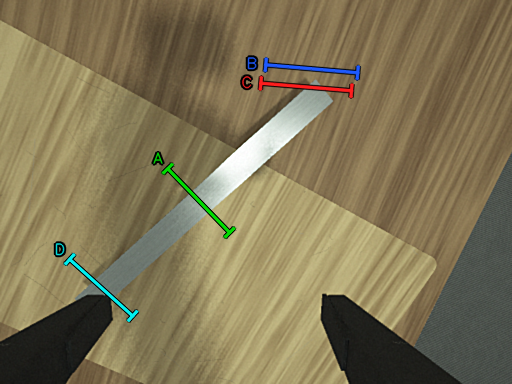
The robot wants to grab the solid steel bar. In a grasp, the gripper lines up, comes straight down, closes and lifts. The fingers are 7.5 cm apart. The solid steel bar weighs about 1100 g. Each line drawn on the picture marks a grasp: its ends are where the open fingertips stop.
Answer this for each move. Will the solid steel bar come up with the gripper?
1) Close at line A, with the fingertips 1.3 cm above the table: Yes
